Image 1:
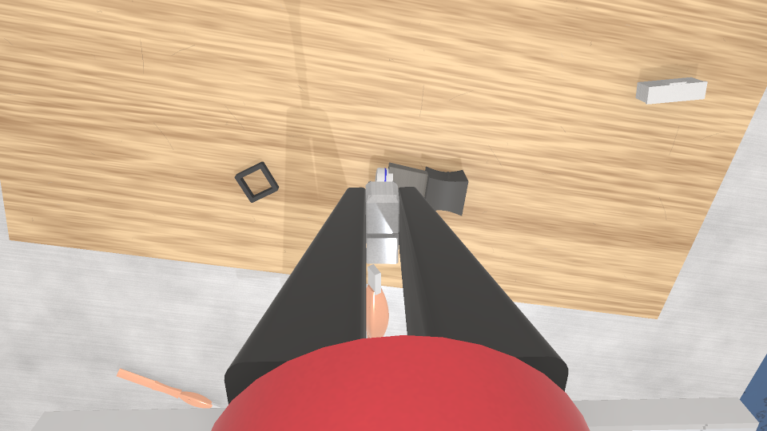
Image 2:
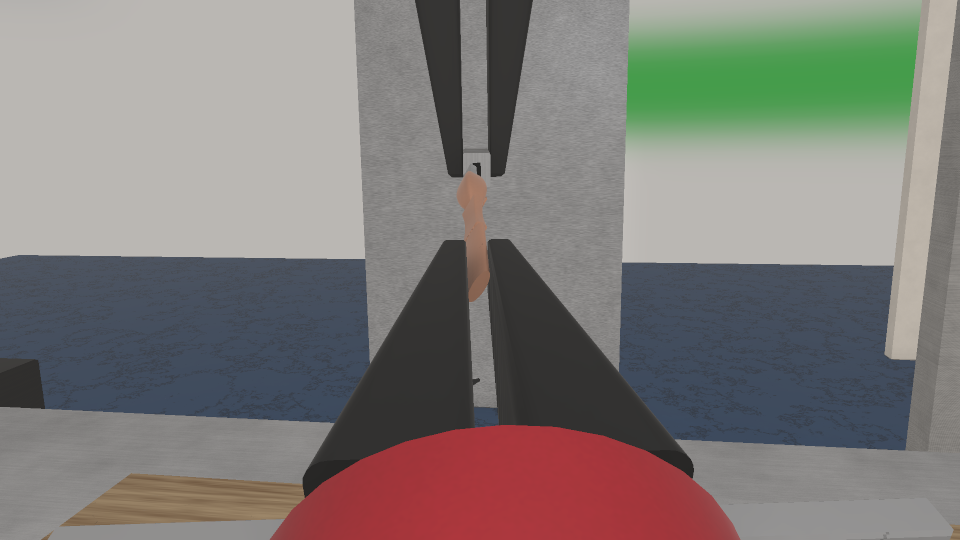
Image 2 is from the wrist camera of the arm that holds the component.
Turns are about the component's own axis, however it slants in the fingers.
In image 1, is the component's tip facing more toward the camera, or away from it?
Toward
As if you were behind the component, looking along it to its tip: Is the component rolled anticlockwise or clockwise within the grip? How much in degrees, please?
Clockwise, 29°
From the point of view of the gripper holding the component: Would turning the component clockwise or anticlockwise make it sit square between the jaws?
Anticlockwise
